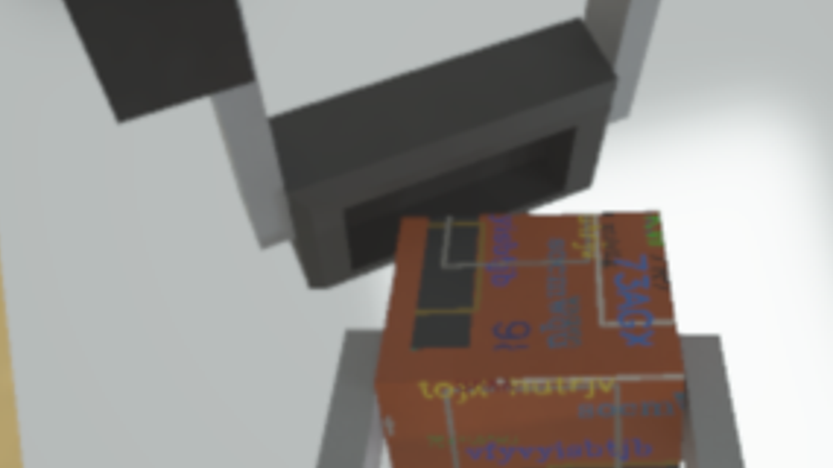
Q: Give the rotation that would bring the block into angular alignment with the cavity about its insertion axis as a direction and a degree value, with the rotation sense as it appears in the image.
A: clockwise 2 deg
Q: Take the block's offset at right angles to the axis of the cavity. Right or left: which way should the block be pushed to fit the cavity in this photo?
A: It should be pushed to the left.
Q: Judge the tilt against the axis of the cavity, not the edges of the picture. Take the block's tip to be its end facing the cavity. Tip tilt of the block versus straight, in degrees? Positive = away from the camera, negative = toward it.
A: +29°
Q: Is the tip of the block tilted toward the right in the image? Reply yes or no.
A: yes
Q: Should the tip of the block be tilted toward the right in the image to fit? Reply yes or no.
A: no
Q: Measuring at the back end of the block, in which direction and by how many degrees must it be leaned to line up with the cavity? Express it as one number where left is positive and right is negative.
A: -19°
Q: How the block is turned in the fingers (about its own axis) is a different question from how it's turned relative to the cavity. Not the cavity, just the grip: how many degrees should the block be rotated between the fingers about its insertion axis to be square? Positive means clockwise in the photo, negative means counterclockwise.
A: 3°
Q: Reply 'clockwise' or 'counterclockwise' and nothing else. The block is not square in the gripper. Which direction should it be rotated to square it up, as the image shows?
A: clockwise
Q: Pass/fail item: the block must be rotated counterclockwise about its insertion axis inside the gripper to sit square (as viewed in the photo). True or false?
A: False
